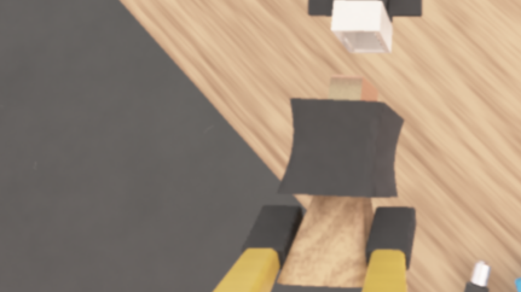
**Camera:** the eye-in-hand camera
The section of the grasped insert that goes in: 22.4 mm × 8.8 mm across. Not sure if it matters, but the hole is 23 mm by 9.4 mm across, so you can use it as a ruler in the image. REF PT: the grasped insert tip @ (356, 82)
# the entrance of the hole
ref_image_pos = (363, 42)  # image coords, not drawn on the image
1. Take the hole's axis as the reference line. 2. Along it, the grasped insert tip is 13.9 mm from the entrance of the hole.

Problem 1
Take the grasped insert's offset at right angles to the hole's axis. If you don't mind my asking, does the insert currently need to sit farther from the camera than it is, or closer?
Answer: farther

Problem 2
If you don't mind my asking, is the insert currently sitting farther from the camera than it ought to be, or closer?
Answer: closer

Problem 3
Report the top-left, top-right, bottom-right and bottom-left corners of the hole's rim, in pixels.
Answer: (340, 32), (372, 32), (383, 51), (354, 51)

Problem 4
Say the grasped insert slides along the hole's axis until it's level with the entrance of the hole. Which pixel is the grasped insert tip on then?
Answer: (360, 36)
